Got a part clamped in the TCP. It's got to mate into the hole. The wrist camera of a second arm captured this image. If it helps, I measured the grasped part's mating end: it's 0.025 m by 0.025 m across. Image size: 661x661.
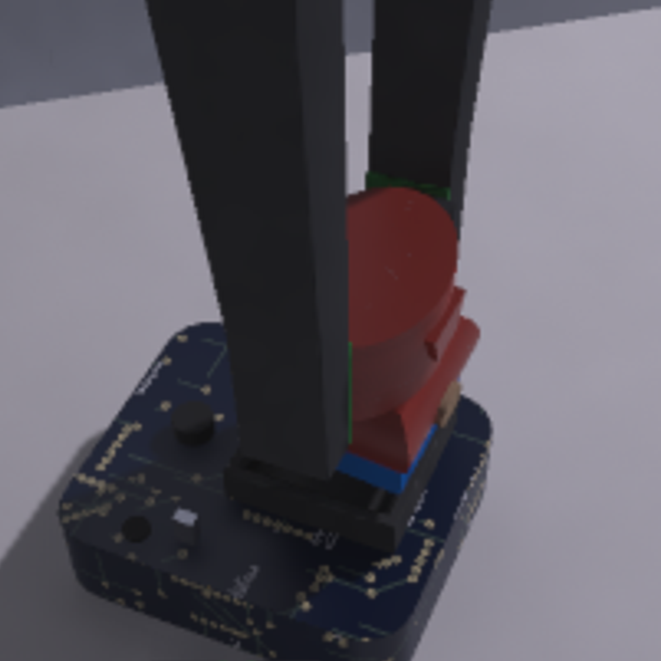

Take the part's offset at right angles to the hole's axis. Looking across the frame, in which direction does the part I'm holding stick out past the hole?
To the right.
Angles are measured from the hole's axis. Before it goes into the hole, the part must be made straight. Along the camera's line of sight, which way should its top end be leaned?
Away from the camera
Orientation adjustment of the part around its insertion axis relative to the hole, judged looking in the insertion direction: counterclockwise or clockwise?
counterclockwise
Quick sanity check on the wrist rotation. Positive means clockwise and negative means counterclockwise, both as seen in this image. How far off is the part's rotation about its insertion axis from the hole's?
2.9°
